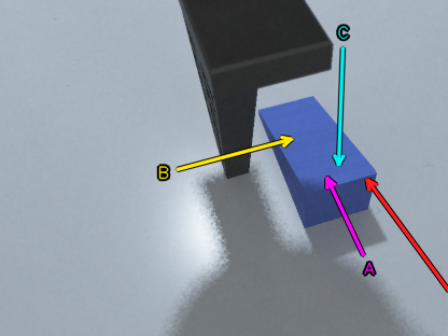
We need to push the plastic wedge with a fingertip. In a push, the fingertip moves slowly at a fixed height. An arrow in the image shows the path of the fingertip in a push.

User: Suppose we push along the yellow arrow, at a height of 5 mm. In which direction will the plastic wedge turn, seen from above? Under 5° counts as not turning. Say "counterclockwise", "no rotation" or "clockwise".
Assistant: clockwise
